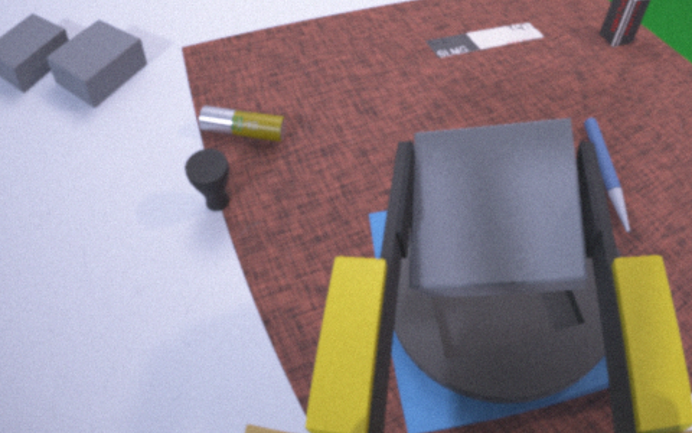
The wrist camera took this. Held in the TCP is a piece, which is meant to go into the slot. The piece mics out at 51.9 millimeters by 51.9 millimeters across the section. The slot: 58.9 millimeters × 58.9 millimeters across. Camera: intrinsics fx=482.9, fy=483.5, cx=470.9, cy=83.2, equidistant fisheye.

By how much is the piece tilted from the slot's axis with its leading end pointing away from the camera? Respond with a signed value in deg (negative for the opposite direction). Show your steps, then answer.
Leading end at (502, 220)
20 mm back along its center line: (494, 203)
If it were straight, that would be at (505, 187)
The difference has a component of 15.1 px toward the camera
At about 2.62 px/mm, that's 15.1 / 2.62 = 5.8 mm
Its back end leans asin(5.8 / 20) = 17° that way, so its leading end points away from the camera
=> 17
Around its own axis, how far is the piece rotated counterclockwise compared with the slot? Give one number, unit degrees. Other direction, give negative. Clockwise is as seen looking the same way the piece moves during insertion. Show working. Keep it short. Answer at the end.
Across its leading end, its midline runs from (431, 225) to (575, 214)
Matched to the slot, that would run from (433, 242) to (571, 197)
So it's rolled about 15° clockwise
=> -15
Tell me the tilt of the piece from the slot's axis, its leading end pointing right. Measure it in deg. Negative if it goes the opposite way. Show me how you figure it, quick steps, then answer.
Leading end at (502, 220)
20 mm back along its center line: (494, 203)
If it were straight, that would be at (505, 187)
The difference has a component of 9.1 px left
At about 3.23 px/mm, that's 9.1 / 3.23 = 2.8 mm
Its back end leans asin(2.8 / 20) = 8° that way, so its leading end points right
=> 8
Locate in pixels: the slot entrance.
(497, 280)
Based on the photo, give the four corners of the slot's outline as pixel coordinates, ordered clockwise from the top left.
(417, 238), (540, 212), (584, 322), (445, 359)
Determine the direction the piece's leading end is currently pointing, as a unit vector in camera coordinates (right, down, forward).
[0.18, 0.53, 0.83]
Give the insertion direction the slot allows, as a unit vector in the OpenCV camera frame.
[0.01, 0.75, 0.66]
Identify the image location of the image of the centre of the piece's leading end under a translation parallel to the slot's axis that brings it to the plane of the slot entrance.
(496, 282)
